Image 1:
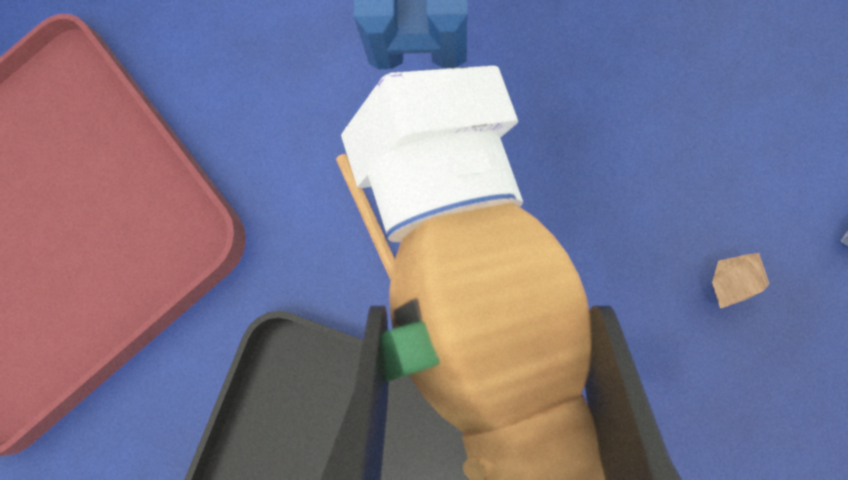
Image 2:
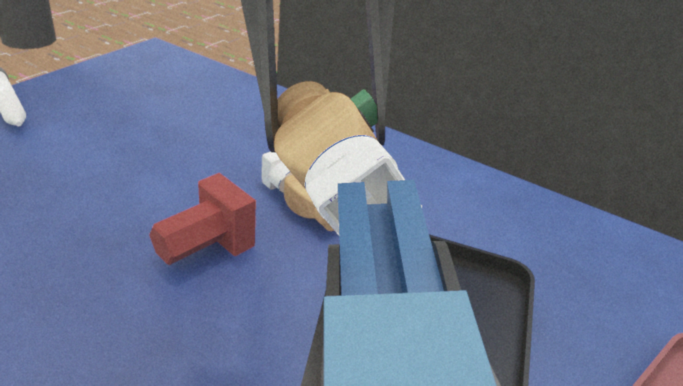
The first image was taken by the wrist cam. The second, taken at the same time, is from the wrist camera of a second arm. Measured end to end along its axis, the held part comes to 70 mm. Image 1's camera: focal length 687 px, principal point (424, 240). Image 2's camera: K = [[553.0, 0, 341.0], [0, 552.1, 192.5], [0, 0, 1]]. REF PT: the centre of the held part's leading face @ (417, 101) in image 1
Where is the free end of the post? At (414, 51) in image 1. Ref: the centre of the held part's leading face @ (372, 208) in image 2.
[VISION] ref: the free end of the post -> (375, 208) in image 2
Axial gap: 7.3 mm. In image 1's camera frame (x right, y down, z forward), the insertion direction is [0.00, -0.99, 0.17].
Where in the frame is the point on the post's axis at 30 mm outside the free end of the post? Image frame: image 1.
(413, 219)
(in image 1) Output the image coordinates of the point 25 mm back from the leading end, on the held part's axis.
(460, 231)
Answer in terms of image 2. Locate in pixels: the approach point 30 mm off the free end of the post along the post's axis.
(367, 152)
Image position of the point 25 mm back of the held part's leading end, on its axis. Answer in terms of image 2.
(341, 165)
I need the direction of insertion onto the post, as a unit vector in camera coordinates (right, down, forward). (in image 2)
[0.03, 0.53, -0.85]
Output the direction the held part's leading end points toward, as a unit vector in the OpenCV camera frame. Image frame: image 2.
[0.33, 0.51, -0.79]
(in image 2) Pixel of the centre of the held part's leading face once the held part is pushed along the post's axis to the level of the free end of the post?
(374, 224)
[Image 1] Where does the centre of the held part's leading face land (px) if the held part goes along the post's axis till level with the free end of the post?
(417, 63)
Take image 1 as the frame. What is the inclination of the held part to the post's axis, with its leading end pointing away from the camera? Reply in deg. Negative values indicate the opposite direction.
2
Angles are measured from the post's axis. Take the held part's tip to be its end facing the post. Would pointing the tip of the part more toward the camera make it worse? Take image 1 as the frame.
No
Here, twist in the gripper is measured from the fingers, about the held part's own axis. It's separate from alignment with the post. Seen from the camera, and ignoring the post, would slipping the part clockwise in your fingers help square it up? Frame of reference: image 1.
No
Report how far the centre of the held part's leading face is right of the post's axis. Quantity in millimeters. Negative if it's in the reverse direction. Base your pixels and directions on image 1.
1
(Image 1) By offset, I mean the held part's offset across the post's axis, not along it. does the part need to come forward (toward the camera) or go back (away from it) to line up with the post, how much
forward, 5 mm
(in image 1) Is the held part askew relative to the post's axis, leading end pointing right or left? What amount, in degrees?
18 deg left
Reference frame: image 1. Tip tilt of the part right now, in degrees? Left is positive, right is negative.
+18°
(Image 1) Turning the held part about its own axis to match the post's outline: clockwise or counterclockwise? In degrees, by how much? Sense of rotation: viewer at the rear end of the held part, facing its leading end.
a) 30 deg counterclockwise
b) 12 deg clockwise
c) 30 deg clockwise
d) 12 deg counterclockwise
a
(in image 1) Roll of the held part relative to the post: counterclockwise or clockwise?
Clockwise
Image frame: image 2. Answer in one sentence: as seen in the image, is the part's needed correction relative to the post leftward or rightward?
Its needed correction is rightward.
